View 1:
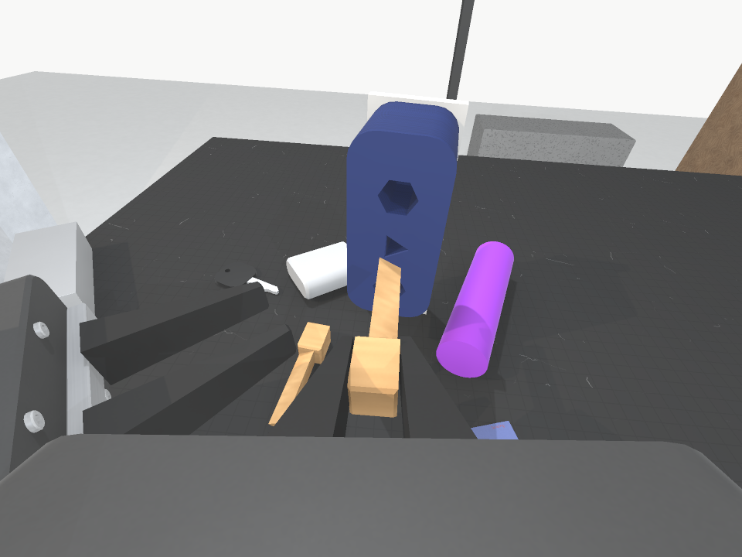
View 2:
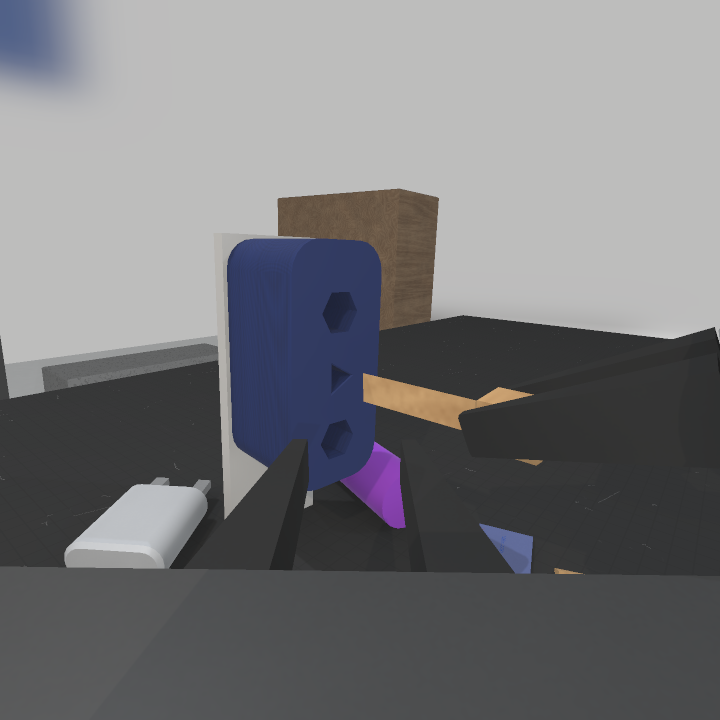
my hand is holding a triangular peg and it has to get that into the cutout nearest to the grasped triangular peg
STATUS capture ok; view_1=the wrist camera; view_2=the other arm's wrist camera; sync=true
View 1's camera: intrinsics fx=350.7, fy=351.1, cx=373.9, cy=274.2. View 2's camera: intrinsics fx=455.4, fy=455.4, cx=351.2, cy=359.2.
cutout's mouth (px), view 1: [393, 247]
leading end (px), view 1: [386, 267]
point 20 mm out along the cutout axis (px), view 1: [385, 275]
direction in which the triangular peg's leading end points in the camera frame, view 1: [0.09, -0.63, 0.77]
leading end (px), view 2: [368, 385]
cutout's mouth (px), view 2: [338, 378]
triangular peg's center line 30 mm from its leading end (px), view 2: [444, 405]
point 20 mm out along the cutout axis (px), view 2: [377, 390]
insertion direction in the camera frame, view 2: [-0.68, -0.19, 0.71]
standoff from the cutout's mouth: 15.9 mm
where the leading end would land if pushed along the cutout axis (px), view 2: [338, 375]
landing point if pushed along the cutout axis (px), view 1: [392, 246]
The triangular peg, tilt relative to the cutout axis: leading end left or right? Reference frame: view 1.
left
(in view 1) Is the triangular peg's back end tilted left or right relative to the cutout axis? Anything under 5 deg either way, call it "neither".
right
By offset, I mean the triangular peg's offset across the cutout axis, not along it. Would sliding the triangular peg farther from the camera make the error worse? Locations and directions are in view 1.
No
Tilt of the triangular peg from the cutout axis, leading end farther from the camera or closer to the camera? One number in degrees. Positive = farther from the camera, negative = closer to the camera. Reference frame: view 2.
-6
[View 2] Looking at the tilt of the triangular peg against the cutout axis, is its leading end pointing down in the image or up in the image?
down
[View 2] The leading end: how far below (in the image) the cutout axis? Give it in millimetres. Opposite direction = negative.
-0.8
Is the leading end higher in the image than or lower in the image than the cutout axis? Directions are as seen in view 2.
higher
